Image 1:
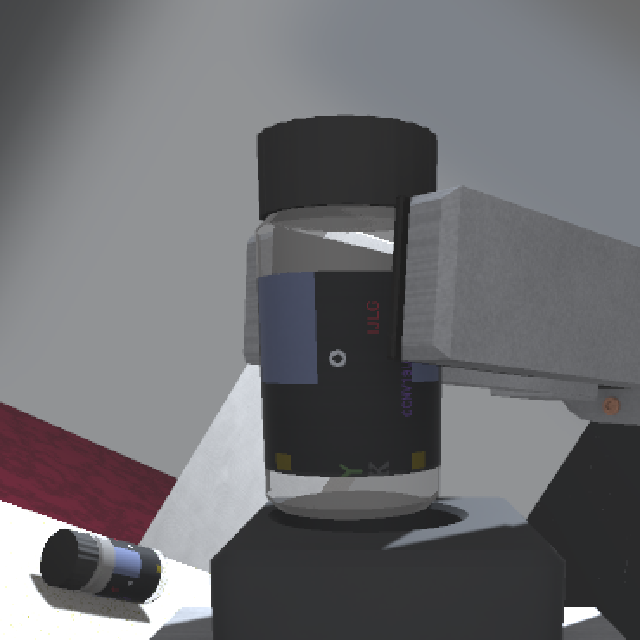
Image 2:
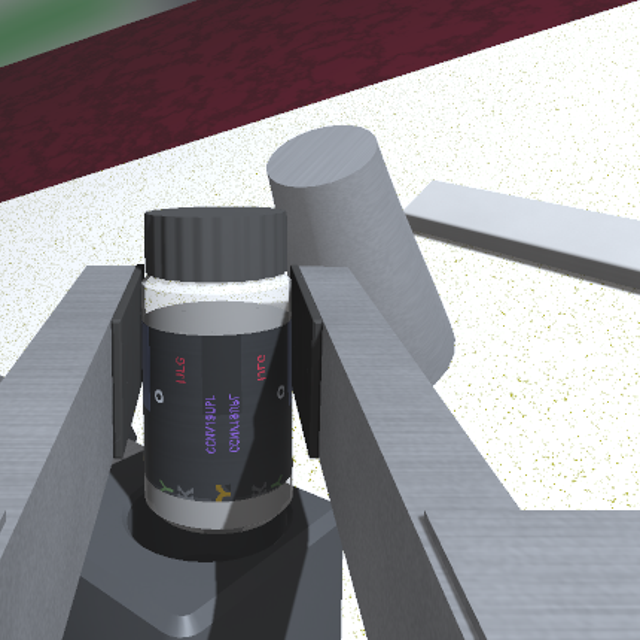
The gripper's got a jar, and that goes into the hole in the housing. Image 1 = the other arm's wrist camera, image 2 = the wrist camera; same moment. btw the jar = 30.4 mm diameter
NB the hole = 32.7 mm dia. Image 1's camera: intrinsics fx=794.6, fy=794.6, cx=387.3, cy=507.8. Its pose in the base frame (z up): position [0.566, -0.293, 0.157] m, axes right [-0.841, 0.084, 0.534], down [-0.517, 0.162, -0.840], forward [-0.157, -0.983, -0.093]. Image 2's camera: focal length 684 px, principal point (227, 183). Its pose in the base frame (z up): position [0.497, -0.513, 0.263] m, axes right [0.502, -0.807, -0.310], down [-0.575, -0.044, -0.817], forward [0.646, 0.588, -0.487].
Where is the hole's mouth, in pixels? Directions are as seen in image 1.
(368, 513)

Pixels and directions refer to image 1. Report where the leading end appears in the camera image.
(354, 503)

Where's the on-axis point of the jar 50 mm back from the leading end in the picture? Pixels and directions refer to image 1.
(348, 202)

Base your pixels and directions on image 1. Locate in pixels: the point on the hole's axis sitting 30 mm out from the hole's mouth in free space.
(367, 337)

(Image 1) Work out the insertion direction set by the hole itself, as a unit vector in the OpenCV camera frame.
[0.00, 0.99, 0.16]

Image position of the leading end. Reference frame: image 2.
(219, 499)

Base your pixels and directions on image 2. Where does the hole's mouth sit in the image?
(207, 509)

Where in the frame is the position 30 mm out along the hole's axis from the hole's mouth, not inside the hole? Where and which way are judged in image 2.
(208, 365)

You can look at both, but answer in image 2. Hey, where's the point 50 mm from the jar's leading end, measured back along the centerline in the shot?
(216, 257)

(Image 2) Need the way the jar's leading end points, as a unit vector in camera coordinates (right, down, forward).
[0.01, 1.00, 0.04]

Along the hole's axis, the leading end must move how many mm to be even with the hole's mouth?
1.5 mm

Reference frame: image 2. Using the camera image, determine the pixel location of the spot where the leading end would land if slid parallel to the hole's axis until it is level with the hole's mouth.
(219, 506)

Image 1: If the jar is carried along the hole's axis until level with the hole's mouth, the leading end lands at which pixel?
(354, 512)

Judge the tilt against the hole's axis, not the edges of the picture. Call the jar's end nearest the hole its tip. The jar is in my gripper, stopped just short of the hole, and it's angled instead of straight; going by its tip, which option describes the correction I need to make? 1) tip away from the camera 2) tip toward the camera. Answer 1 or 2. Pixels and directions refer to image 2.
1

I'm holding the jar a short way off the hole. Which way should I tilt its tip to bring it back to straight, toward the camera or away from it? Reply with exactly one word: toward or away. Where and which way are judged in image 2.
away

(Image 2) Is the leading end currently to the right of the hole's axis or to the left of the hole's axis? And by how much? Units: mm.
Right, 2.4 mm

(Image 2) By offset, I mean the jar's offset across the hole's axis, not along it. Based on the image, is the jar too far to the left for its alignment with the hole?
No

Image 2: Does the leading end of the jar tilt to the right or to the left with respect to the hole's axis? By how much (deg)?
Right, 1°

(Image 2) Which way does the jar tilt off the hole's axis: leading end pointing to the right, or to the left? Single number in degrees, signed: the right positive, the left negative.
1

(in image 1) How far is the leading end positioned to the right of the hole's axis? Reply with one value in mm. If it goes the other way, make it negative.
-2.5

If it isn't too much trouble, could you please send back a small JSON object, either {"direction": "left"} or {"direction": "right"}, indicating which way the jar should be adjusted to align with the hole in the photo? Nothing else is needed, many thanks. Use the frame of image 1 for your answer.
{"direction": "right"}
